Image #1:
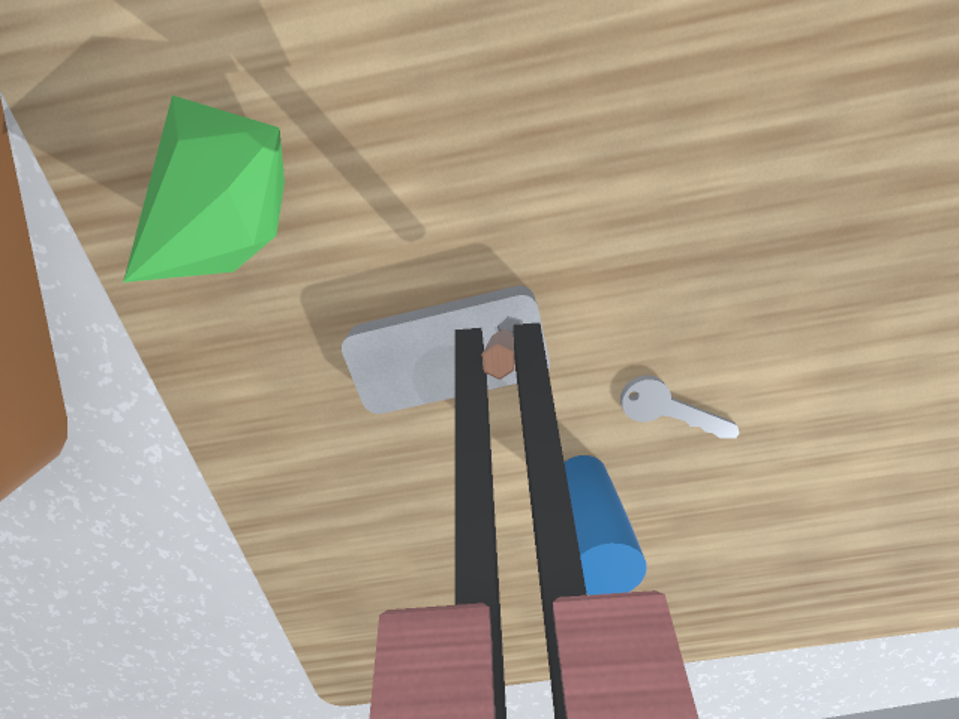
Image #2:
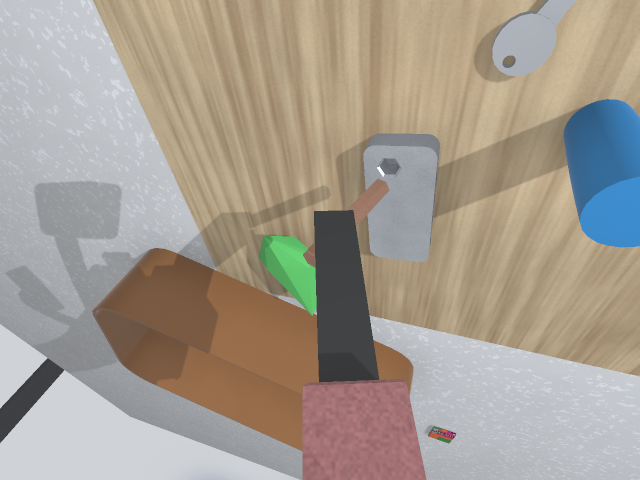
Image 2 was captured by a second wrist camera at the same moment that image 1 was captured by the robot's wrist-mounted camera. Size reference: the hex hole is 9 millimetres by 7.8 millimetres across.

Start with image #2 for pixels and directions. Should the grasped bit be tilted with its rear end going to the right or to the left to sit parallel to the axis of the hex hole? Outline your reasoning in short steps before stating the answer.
Tip at (381, 186)
30 mm back along its center line: (342, 227)
If it were straight, that would be at (364, 232)
The difference has a component of 22.8 px to the left
At about 2.66 px/mm, that's 22.8 / 2.66 = 8.6 mm
Its rear end leans asin(8.6 / 30) = 17° that way, so its tip points to the right
So: Right
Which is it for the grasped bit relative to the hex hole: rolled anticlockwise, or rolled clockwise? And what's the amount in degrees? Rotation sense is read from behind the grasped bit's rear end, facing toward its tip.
Clockwise, 9°
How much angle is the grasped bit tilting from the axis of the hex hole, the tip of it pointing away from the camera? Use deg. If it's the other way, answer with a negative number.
-5
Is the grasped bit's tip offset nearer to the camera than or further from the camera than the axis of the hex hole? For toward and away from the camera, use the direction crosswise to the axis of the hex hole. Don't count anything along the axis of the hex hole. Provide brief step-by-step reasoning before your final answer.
Image #2: tip at (381, 186), hex hole at (389, 168)
Image #1: tip at (503, 341), hex hole at (510, 330)
Let g be the gap along the axis, d the offset away from image #2's camera, and s the offset to the right in image #2
s ≈ -0.4 mm
In image #2 it looks 8.1 mm out along the axis: 0.55 g + 0.84 d = 8.1
In image #1 it looks -2.5 mm across the axis (right is positive): -0.97 d - 0.23 s = -2.5
Solving: g = 10.6 mm, d = 2.7 mm
So: Further
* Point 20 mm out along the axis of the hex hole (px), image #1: (513, 354)
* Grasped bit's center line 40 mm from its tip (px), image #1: (499, 356)
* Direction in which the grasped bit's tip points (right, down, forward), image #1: [0.05, -0.15, 0.99]
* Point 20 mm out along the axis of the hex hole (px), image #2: (379, 194)
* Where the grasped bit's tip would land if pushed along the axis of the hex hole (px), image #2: (386, 172)
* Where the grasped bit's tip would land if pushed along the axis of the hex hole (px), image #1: (502, 329)
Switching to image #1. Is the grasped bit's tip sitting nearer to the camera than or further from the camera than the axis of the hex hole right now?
Nearer
